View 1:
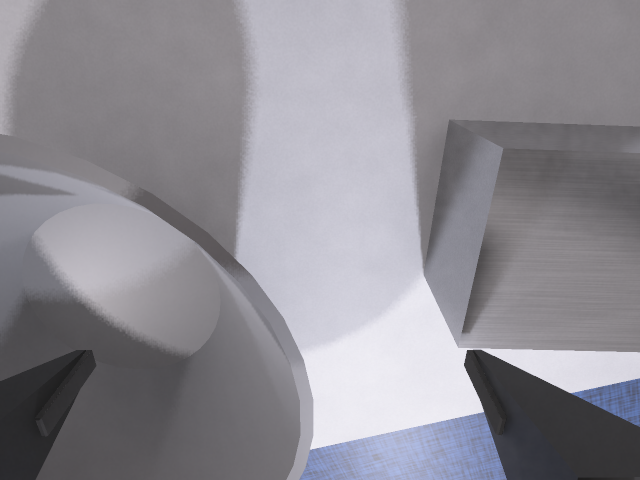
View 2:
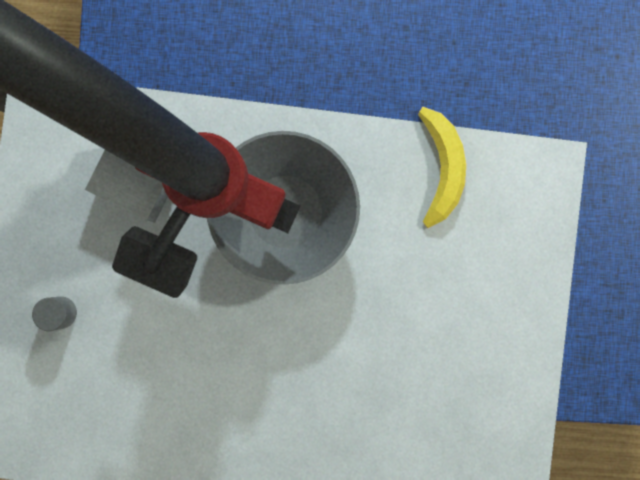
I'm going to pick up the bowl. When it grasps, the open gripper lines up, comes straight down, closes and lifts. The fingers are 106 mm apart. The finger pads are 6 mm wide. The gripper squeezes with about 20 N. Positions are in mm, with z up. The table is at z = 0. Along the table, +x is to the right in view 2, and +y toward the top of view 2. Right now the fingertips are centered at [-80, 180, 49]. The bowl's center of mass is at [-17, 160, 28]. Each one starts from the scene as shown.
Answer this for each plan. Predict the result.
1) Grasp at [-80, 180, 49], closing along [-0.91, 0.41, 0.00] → It swings in the fingers, since they grip too far from its center of mass.
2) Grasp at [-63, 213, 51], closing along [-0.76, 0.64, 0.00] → It swings in the fingers, since they grip too far from its center of mass.
